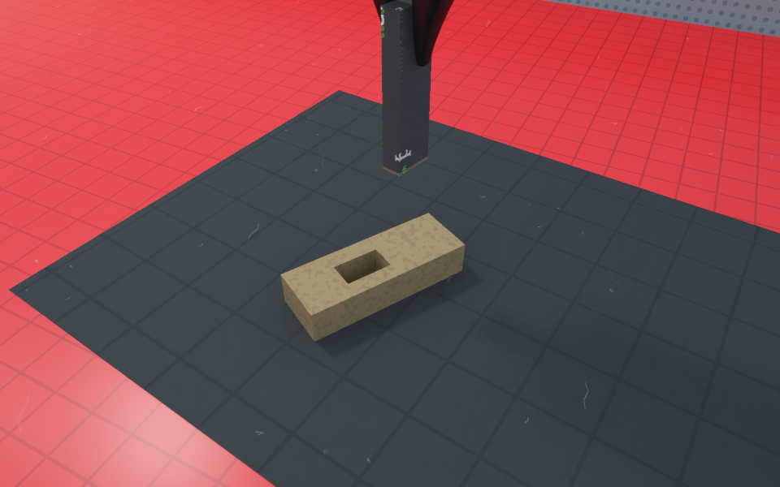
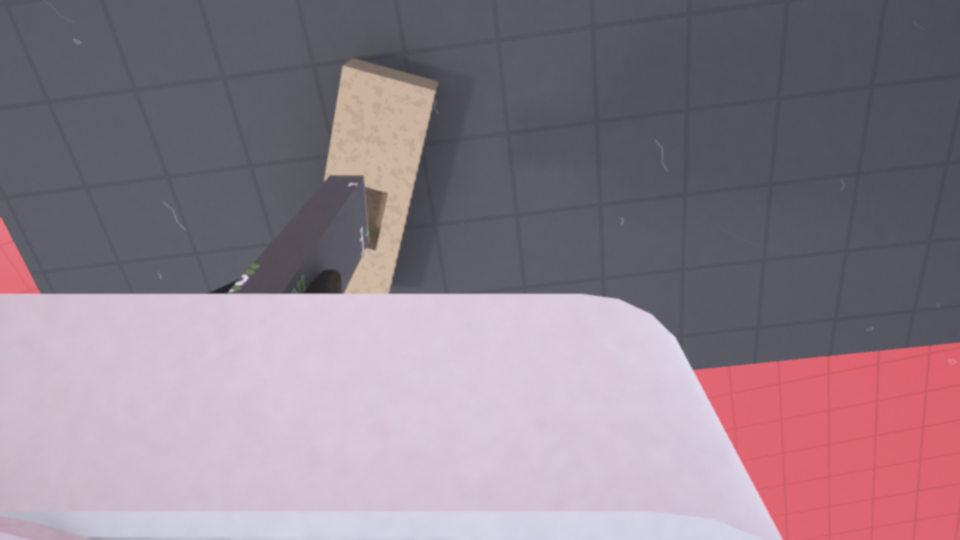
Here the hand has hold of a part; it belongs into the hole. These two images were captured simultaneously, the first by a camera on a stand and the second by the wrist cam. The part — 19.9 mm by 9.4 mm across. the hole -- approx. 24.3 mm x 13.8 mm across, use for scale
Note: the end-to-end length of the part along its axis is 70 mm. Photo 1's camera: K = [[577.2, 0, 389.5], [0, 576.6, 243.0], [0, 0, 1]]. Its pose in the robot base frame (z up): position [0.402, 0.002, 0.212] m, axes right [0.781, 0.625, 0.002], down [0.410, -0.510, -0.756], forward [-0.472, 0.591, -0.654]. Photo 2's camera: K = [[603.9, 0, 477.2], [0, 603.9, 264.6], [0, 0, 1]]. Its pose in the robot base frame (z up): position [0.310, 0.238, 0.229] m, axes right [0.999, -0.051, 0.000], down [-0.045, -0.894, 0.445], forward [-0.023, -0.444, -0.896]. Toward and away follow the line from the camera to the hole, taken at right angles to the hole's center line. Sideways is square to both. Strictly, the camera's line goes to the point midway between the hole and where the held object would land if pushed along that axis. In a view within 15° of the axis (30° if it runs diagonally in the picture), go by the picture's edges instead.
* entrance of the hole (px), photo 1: [362, 266]
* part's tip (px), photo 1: [405, 164]
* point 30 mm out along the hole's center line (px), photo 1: [360, 218]
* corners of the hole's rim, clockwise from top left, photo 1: [333, 267], [375, 249], [390, 264], [348, 283]
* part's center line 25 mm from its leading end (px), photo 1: [406, 112]
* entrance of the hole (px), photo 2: [363, 217]
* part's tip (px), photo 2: [350, 208]
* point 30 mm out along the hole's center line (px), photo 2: [348, 252]
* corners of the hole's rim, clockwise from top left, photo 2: [351, 183], [388, 192], [375, 250], [340, 242]
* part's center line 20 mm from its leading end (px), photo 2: [333, 235]
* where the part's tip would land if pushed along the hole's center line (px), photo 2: [377, 157]
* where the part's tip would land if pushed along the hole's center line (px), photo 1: [403, 248]
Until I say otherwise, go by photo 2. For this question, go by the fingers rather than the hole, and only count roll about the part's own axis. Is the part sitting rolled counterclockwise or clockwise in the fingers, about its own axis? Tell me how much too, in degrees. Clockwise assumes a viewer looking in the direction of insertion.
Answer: 0°
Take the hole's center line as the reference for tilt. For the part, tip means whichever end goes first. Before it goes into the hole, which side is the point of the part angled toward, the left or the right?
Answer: It's angled toward the right.
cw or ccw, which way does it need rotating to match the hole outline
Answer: cw
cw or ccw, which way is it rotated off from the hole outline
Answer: ccw
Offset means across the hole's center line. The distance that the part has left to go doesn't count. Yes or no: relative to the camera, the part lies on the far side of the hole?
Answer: No
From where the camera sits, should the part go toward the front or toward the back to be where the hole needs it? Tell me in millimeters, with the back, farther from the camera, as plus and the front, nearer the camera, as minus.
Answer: +23.7 mm
